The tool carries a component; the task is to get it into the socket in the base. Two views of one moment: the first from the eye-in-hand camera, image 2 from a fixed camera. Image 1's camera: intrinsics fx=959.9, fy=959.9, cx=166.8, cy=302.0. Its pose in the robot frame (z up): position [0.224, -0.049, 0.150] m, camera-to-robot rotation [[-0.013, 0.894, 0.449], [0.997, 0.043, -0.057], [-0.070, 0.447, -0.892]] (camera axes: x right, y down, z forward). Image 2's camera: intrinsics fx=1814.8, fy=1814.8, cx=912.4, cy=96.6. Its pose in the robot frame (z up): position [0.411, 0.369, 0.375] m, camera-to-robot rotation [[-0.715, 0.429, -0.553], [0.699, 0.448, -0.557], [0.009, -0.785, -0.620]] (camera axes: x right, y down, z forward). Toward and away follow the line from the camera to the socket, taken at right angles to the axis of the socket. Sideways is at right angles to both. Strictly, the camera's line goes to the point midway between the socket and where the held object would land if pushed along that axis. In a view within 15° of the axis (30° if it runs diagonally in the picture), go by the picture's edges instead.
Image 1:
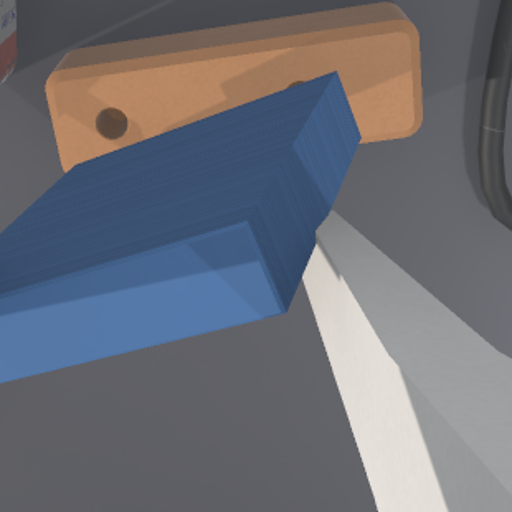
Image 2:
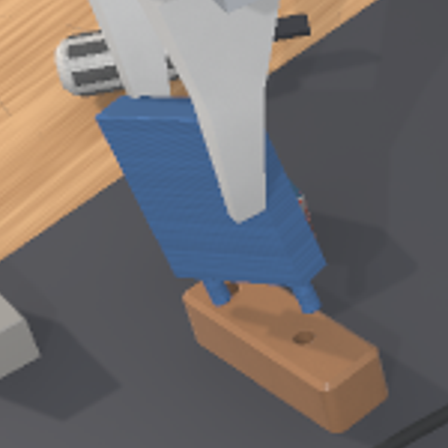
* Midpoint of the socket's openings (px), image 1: [204, 110]
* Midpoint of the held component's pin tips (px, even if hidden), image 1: [230, 126]
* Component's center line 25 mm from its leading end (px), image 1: [190, 176]
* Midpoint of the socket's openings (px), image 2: [266, 312]
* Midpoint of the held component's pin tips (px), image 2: [267, 305]
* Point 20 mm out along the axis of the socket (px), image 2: [252, 265]
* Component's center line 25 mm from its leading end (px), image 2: [235, 239]
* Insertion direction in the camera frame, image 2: [-0.01, 0.78, 0.62]
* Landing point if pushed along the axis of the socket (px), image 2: [272, 321]
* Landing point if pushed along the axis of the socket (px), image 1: [230, 115]
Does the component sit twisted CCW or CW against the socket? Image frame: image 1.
It sits twisted 15° CCW.
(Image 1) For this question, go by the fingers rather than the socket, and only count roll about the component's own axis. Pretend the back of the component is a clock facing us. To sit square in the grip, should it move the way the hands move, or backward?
It should move the way the hands move, 25°.
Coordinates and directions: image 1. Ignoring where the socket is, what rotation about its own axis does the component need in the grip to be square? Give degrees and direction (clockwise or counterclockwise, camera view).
25° clockwise
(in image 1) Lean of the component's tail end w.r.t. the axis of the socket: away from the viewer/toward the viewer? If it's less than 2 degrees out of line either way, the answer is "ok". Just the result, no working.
Away
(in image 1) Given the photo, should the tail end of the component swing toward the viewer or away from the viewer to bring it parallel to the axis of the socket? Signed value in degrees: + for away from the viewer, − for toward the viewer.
-4
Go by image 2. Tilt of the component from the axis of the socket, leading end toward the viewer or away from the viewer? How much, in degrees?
12 degrees toward
